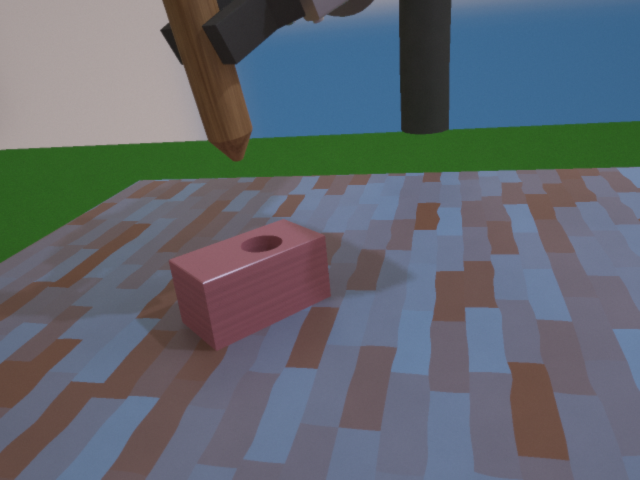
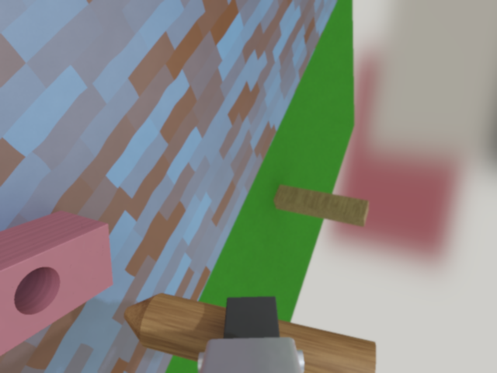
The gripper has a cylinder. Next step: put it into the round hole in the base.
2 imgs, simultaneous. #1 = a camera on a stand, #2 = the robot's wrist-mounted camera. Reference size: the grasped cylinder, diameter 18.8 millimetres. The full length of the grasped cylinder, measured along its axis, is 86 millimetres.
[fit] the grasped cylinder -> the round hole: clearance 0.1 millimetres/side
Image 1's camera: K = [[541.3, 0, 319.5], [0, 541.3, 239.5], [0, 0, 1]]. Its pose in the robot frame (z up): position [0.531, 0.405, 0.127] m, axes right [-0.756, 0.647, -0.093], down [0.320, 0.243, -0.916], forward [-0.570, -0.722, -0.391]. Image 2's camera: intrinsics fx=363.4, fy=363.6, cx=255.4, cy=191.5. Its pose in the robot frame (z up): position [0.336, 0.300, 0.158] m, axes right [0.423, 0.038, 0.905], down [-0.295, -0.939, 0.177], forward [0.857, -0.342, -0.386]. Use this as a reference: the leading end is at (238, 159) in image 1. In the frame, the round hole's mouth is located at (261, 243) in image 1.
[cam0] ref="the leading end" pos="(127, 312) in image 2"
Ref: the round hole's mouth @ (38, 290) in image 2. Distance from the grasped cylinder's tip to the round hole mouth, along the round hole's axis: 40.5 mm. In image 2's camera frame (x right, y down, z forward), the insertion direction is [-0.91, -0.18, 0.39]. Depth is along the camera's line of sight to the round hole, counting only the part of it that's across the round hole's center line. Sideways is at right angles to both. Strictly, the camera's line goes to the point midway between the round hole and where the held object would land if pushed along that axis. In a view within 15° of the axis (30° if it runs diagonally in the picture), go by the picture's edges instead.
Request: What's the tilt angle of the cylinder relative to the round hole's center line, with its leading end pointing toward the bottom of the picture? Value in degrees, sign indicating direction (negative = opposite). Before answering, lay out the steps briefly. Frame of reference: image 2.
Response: Leading end at (127, 312)
50 mm back along its center line: (259, 345)
If it were straight, that would be at (250, 361)
The difference has a component of 18.6 px toward the top of the picture
At about 3.38 px/mm, that's 18.6 / 3.38 = 5.5 mm
Its tail end leans asin(5.5 / 50) = 6° that way, so its leading end points toward the bottom of the picture
So: +6
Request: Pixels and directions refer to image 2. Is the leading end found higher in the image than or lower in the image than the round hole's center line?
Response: Higher
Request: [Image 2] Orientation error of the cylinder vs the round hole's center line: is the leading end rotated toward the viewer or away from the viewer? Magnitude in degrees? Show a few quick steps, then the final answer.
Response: Leading end at (127, 312)
50 mm back along its center line: (259, 345)
If it were straight, that would be at (250, 361)
The difference has a component of 4.9 px away from the viewer
At about 0.91 px/mm, that's 4.9 / 0.91 = 5.4 mm
Its tail end leans asin(5.4 / 50) = 6° that way, so its leading end points toward the viewer
So: Toward, 6°
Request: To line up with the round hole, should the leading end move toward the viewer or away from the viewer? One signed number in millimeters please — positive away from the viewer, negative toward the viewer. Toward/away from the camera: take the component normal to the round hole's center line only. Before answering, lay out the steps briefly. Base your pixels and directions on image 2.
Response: Image 2: leading end at (127, 312), round hole at (38, 290)
Image 1: leading end at (238, 159), round hole at (261, 243)
Let g be the gap along the axis, d the offset away from image 2's camera, and s the offset downward in image 2
s ≈ -4.4 mm
In image 2 it looks 29.8 mm out along the axis: 0.68 g + 0.74 d + 0.01 s = 29.8
In image 1 it looks -4.5 mm across the axis (right is positive): -0.96 d + 0.29 s = -4.5
Solving: g = 40.2 mm, d = 3.4 mm
So: -3.4
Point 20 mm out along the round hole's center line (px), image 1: (255, 201)
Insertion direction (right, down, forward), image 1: [0.09, 0.92, 0.39]
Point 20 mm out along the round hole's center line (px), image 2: (74, 305)
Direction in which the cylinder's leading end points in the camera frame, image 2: [-0.96, -0.14, 0.25]
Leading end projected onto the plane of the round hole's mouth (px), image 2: (51, 282)
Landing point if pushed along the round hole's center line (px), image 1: (252, 247)
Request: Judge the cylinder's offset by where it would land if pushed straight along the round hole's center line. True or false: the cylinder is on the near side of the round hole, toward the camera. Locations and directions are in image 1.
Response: True
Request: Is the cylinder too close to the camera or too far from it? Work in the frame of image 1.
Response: Too close
